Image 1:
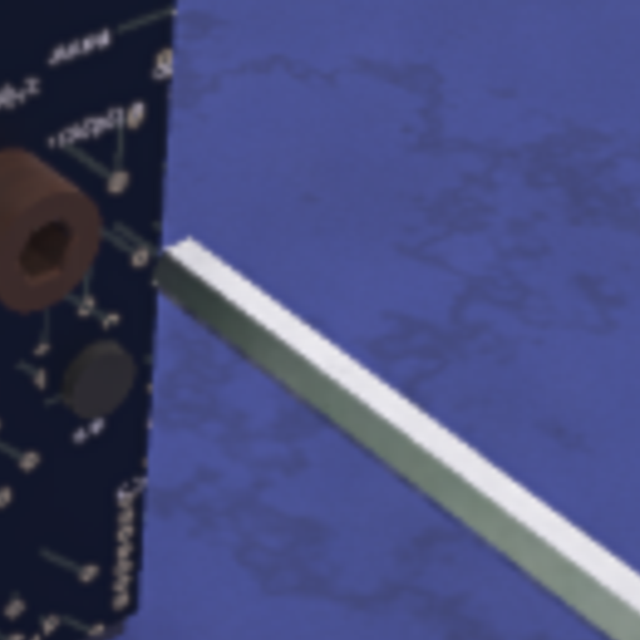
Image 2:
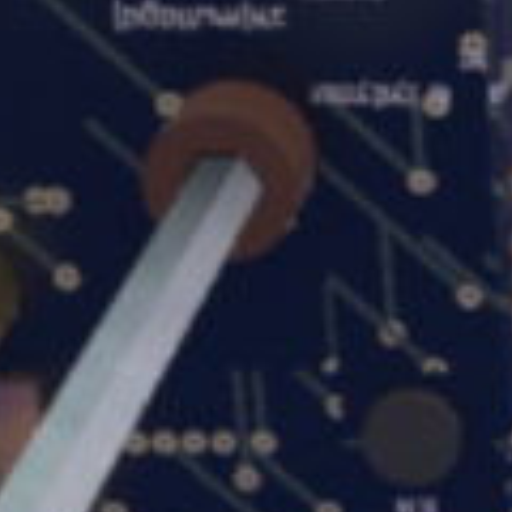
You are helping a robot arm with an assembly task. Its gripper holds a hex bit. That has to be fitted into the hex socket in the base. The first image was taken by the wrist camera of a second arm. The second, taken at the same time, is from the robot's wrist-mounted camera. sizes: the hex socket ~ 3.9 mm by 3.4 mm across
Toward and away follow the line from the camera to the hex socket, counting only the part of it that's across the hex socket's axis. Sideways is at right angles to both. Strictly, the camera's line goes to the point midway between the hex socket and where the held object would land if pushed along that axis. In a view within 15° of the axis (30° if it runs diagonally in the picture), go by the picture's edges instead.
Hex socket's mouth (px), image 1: (47, 252)
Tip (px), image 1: (173, 265)
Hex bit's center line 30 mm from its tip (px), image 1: (557, 559)
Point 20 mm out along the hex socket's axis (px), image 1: (268, 428)
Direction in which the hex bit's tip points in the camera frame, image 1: [-0.59, -0.56, 0.58]
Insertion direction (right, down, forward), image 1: [-0.59, -0.56, 0.58]
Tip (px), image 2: (225, 186)
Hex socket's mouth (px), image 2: (220, 187)
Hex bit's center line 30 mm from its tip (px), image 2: (81, 437)
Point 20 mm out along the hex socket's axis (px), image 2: (134, 335)
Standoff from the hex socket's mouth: 8.7 mm
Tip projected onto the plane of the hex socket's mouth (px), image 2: (258, 128)
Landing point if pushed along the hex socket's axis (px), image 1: (79, 193)

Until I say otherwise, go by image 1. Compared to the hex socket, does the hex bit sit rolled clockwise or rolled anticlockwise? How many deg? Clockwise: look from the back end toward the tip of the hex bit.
0.0°
